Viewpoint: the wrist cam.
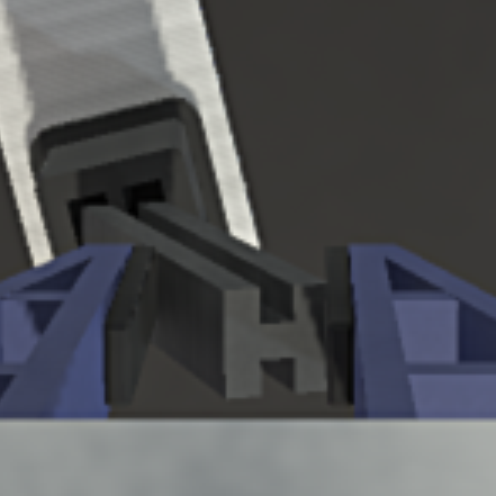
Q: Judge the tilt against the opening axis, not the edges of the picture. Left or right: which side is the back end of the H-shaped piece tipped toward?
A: Right

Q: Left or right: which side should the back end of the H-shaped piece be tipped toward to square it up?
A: Left

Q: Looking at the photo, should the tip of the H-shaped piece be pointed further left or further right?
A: It should be pointed further right.

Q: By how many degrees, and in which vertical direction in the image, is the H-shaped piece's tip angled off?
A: 2.5° down

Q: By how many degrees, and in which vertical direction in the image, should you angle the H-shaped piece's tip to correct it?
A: 2.5° up

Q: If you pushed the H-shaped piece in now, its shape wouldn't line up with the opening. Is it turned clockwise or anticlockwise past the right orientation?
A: It's turned clockwise past it.

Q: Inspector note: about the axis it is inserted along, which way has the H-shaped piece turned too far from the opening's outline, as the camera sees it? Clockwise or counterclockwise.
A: clockwise

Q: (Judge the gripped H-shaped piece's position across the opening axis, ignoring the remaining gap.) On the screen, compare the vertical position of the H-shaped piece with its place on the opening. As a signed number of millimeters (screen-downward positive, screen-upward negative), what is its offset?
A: +0.6 mm

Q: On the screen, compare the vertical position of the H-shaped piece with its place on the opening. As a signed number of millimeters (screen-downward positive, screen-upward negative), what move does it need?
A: -0.6 mm

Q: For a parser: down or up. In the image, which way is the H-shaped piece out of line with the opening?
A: down
